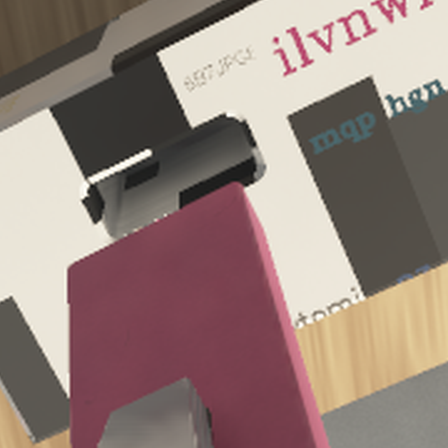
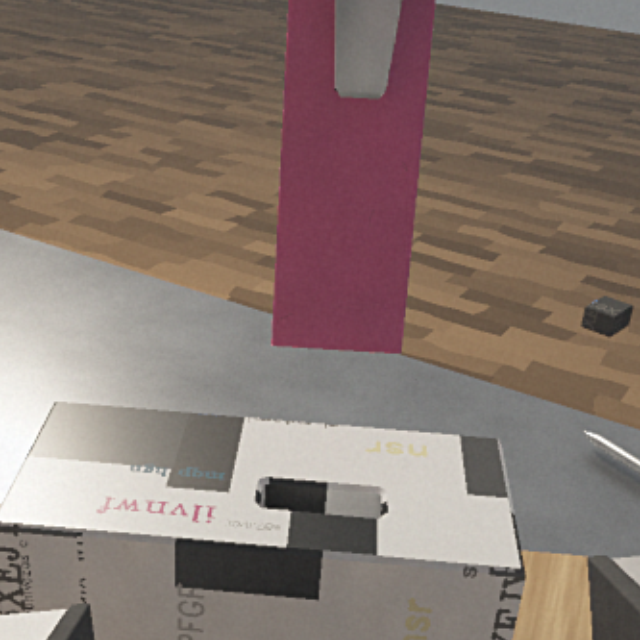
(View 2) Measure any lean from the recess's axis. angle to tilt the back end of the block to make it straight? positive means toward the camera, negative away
+10°
